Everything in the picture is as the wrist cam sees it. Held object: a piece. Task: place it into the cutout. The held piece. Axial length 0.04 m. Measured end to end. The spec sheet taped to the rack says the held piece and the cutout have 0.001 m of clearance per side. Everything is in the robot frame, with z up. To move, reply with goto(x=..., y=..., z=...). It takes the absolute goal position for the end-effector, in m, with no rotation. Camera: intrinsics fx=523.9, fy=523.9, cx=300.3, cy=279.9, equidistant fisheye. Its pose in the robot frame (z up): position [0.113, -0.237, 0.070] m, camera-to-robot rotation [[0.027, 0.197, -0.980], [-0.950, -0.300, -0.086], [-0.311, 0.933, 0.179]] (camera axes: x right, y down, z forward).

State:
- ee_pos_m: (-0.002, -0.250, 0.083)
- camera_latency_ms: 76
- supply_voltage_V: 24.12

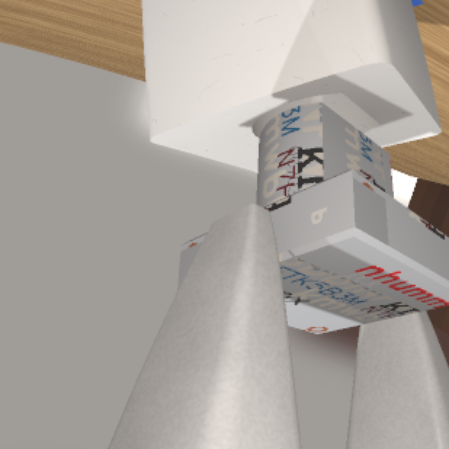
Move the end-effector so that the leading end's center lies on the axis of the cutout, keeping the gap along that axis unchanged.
goto(x=-0.001, y=-0.250, z=0.083)
